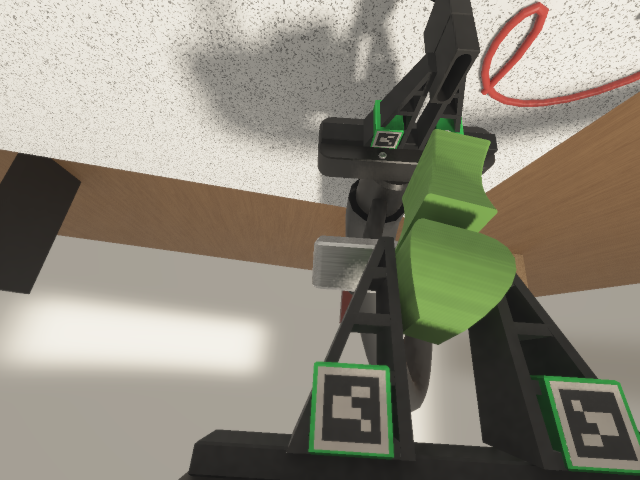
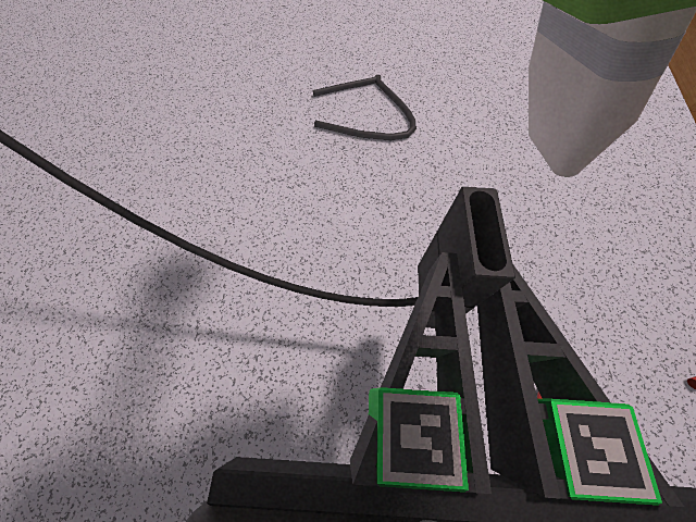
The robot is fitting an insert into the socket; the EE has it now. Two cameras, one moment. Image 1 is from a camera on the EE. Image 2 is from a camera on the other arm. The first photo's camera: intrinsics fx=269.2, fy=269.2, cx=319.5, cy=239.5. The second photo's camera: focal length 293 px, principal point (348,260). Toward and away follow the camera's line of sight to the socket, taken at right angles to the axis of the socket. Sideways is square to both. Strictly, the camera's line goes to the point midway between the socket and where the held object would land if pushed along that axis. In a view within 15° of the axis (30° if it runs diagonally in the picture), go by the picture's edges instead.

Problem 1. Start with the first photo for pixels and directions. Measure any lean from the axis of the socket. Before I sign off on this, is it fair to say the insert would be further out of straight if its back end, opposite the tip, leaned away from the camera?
No
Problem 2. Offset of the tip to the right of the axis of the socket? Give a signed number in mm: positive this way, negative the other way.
-8
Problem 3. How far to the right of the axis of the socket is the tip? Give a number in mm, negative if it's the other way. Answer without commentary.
-8
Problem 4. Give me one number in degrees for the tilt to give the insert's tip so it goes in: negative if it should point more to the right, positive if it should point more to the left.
+5°
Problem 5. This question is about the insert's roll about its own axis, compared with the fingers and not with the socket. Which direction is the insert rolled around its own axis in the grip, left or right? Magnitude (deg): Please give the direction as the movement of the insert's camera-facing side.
2 degrees right
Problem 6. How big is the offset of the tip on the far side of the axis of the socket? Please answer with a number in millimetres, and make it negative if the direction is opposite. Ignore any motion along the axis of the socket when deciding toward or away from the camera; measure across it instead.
3
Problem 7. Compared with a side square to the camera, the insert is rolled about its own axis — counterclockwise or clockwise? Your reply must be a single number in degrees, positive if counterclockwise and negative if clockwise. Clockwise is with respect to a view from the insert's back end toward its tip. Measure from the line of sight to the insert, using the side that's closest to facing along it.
-21
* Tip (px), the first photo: (441,144)
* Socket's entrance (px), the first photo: (452,79)
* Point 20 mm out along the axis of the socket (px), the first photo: (457,114)
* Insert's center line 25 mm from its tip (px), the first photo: (439,182)
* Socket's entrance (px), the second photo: (486,228)
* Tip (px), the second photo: (551,151)
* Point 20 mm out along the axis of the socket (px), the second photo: (533,171)
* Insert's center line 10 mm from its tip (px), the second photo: (577,77)
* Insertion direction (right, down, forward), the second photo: [-0.02, 0.44, 0.90]
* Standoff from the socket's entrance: 31 mm
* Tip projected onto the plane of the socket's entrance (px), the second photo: (469,249)
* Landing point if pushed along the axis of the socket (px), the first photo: (435,91)
